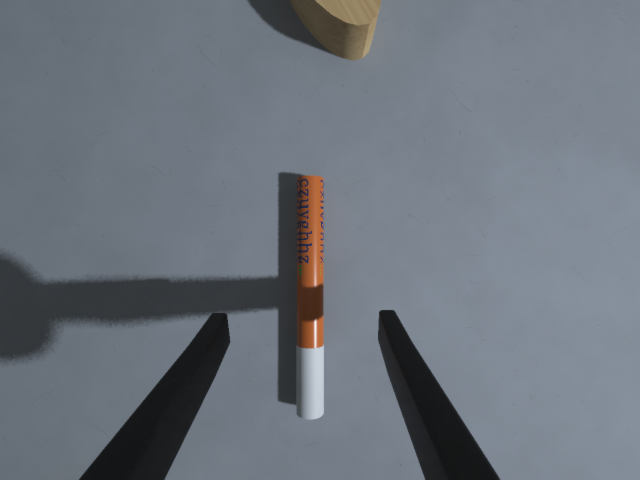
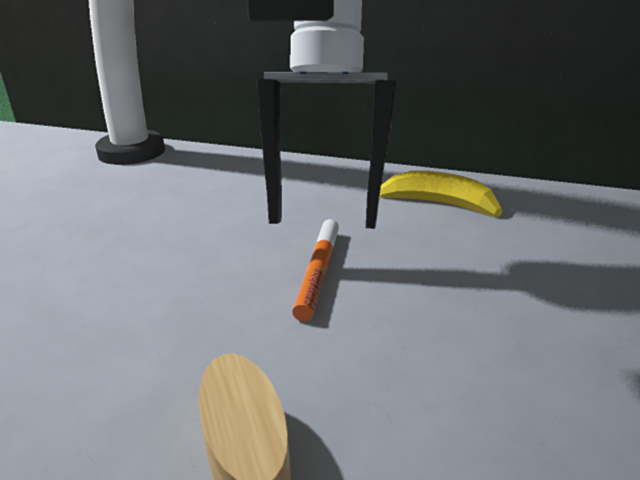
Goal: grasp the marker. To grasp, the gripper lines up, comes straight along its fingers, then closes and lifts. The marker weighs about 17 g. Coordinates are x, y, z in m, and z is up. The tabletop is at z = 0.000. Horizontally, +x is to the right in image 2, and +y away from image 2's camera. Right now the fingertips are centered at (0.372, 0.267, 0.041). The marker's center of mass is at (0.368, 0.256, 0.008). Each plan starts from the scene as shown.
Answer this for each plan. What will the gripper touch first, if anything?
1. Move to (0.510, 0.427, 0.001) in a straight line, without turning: The banana
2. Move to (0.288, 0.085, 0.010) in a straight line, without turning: The oval wooden block
